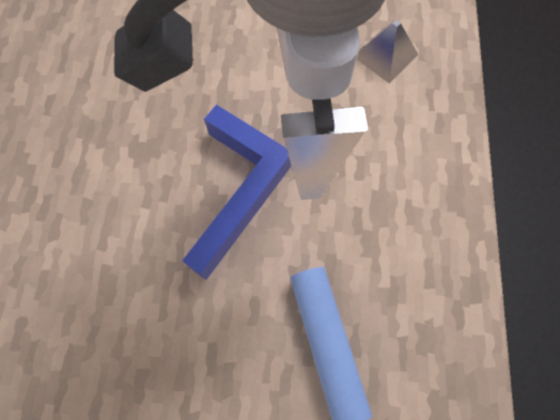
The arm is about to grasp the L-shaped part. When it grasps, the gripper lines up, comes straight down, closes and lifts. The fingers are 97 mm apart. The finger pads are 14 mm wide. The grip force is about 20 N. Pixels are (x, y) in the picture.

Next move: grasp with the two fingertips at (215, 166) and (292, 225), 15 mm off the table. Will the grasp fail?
No.
